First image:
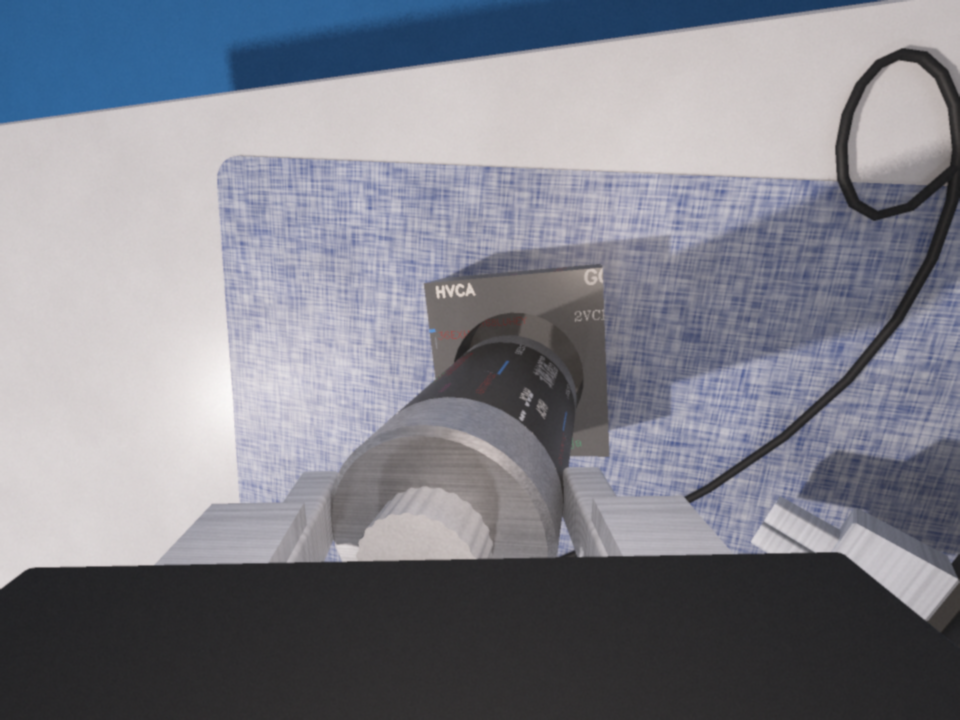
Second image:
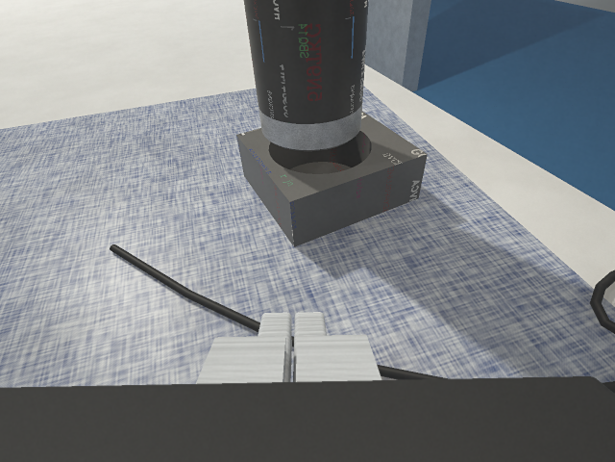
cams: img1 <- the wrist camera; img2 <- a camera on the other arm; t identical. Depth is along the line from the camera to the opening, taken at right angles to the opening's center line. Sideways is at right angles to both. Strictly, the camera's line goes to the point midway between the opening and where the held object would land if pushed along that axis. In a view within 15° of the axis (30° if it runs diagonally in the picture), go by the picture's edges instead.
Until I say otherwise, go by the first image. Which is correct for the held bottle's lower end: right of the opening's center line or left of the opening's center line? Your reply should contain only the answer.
right

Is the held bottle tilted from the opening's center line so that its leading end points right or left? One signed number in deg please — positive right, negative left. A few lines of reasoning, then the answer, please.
Leading end at (511, 397)
50 mm back along its center line: (489, 438)
If it were straight, that would be at (489, 438)
The difference has a component of 0.0 px left
At about 2.65 px/mm, that's 0.0 / 2.65 = 0.0 mm
Its rear end leans asin(0.0 / 50) = 0° that way
=> 0

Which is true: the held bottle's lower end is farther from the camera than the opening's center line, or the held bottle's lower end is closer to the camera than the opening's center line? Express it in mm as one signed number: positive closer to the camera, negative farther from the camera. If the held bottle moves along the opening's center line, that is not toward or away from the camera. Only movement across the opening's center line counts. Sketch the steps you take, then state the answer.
The first image: leading end at (511, 397), opening at (516, 378)
The second image: leading end at (311, 127), opening at (319, 145)
Let g be the gap along the axis, d the offset away from the first image's camera, and s the offset to the right in the first image
s ≈ 2.6 mm
In the first image it looks 8.9 mm out along the axis: 0.32 g + 0.95 d - 0.02 s = 8.9
In the second image it looks 10.8 mm out along the axis: 0.87 g + 0.04 d - 0.49 s = 10.8
Solving: g = 13.7 mm, d = 4.8 mm
=> -4.8
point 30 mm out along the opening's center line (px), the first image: (505, 396)
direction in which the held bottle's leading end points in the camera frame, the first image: [0.25, -0.25, 0.94]
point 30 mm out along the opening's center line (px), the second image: (318, 99)
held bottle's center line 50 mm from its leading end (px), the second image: (307, 39)
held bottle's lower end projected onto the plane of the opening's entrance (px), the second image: (312, 147)
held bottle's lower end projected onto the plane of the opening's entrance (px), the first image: (516, 388)

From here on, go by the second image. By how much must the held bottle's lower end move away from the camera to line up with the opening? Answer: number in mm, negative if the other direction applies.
2.2

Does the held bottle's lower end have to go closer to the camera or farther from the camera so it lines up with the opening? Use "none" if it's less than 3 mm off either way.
none
